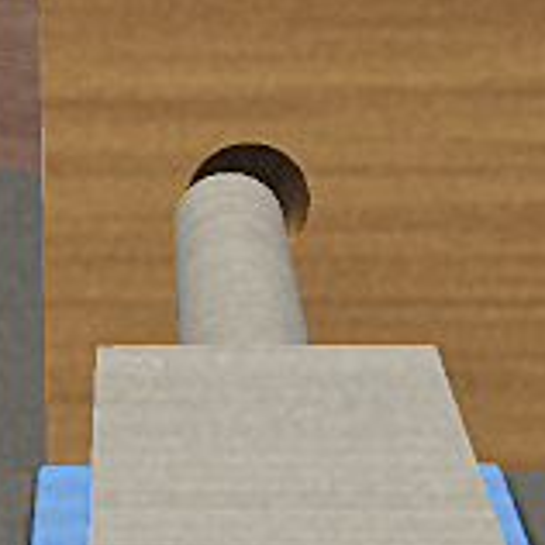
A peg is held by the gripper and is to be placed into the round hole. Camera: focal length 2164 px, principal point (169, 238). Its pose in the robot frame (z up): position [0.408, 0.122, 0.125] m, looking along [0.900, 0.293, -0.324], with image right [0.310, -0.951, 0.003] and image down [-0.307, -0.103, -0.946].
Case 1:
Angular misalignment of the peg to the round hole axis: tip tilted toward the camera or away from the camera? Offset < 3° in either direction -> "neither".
neither
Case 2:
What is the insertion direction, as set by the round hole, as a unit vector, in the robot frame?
[0.95, 0.32, 0.00]
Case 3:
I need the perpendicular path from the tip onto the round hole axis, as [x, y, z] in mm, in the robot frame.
[0.5, -1.5, -0.7]
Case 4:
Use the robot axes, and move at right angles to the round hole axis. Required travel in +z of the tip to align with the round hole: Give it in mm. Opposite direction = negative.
-0.7
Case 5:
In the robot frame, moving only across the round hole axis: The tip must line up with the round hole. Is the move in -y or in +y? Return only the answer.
-y
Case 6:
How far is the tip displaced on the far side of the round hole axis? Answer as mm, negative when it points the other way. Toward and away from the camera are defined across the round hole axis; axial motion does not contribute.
-0.9
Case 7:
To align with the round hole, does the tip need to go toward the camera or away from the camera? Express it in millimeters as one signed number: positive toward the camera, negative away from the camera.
-0.9
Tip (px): (228, 227)
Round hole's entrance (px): (248, 202)
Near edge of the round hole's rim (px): (239, 143)
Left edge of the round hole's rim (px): (186, 211)
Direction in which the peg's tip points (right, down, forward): [-0.02, -0.32, 0.95]
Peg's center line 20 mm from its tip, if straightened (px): (243, 347)
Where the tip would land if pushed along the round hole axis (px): (223, 192)
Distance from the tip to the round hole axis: 1.7 mm
